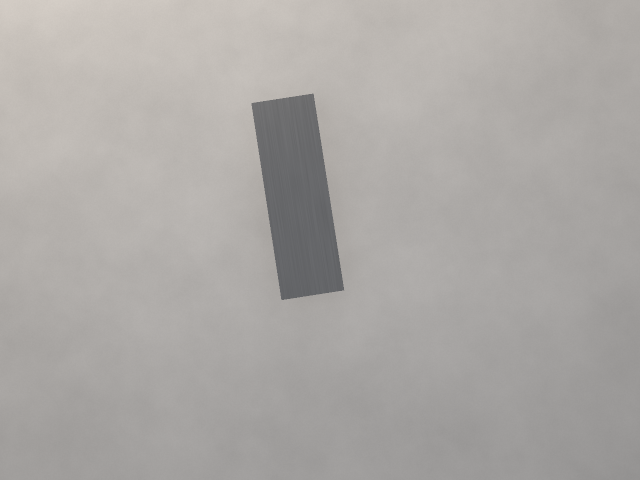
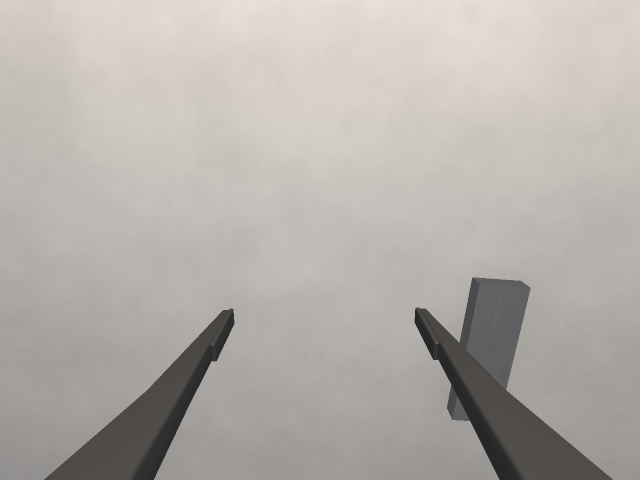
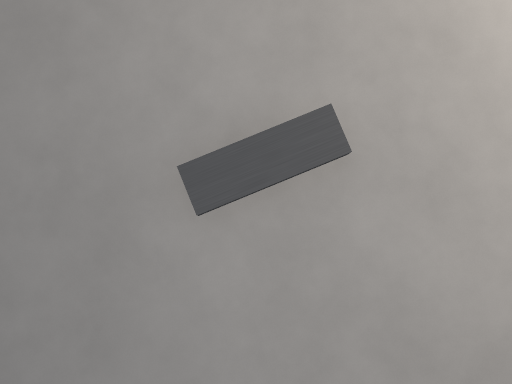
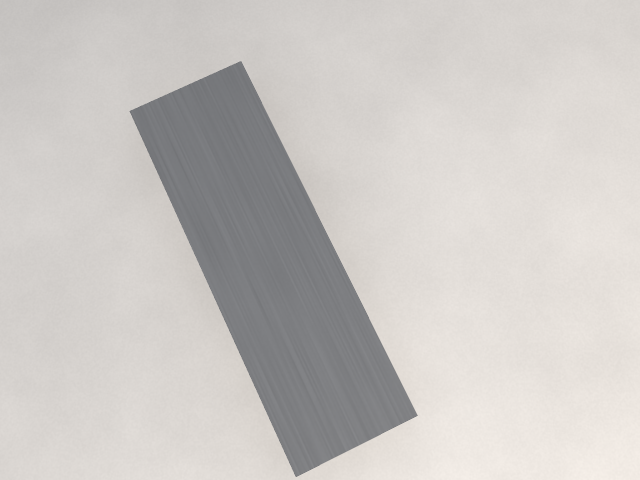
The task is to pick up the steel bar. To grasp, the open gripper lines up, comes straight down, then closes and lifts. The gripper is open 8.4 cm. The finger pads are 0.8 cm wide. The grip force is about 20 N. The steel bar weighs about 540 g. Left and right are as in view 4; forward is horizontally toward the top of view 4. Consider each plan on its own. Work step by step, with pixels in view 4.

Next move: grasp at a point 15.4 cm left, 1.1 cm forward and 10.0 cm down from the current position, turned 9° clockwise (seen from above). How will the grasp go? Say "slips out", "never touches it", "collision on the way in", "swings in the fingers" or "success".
Open fingertips: [152, 305] and [416, 200]
Their height above the table: 1.9 cm
Way in: clear.
Between the pads: nothing. They close 0.5 cm short of it.
Answer: never touches it

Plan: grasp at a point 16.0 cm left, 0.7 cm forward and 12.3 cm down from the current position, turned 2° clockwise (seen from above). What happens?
Open fingertips: [157, 341] and [383, 217]
Their height above the table: -0.4 cm
Way in: a finger hits the table at [390, 224].
Answer: A finger hits the table on the way in.
